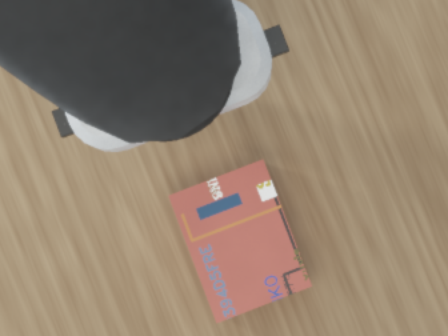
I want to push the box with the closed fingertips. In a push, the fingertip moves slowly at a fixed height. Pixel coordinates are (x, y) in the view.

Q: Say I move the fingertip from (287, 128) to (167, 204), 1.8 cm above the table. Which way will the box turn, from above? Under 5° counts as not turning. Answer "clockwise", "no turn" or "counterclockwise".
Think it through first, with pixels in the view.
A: In the view, it goes mostly left.
The center of mass is at (241, 240).
The push's line passes above the center of mass.
Pushing left, above the center of mass, turns it counterclockwise.
Answer: counterclockwise
